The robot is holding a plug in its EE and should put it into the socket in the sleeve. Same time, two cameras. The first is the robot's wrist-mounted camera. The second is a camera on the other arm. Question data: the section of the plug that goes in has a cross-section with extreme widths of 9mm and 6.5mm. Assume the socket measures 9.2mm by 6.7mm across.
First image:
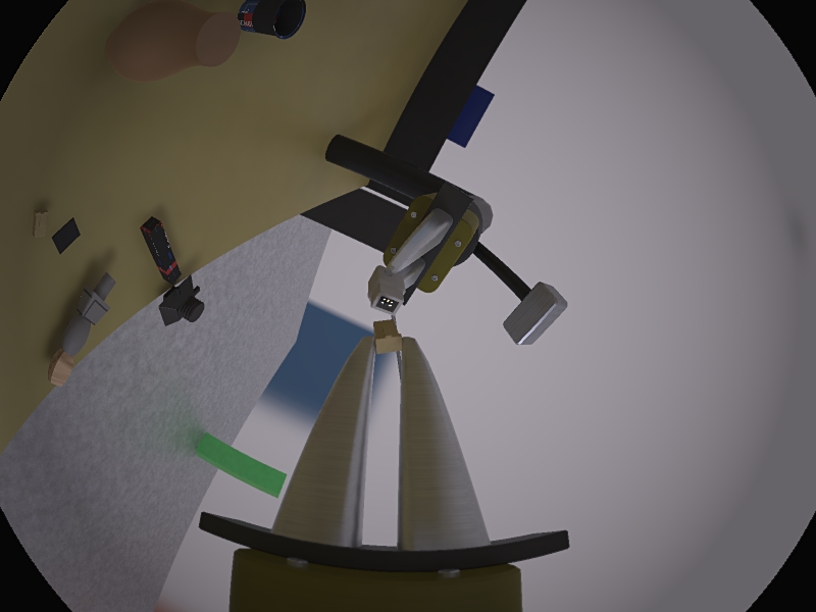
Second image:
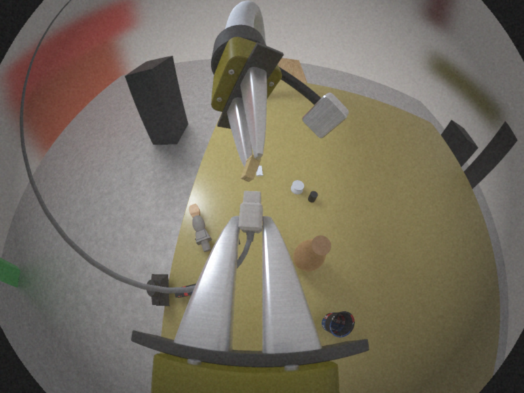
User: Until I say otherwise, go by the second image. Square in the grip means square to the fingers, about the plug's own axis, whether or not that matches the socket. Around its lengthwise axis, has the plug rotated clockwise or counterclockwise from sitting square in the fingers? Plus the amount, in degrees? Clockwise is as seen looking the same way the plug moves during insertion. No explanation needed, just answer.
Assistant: counterclockwise, 2°
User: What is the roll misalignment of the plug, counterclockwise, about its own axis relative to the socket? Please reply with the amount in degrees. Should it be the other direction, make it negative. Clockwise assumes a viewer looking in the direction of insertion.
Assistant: 29
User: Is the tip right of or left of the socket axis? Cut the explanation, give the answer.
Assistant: left
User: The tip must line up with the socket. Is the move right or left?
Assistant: right
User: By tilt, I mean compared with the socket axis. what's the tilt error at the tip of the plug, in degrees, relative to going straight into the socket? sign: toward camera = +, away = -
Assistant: -3°
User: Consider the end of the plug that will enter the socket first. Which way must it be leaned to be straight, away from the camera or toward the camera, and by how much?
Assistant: Toward the camera, 3°
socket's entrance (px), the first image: (387, 304)
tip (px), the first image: (383, 326)
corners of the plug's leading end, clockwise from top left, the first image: (373, 321), (393, 318), (393, 331), (374, 334)
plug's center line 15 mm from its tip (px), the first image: (389, 344)
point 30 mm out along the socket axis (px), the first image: (390, 349)
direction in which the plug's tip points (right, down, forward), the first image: [-0.22, -0.41, 0.89]
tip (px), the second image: (246, 179)
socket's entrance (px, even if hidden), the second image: (253, 194)
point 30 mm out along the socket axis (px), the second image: (256, 155)
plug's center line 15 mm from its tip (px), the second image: (253, 160)
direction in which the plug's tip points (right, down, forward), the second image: [-0.28, 0.91, -0.30]
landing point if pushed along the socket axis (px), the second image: (245, 194)
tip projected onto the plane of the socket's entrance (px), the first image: (382, 311)
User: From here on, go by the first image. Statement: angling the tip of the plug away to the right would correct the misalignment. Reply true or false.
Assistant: true
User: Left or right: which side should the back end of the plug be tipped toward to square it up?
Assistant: Left
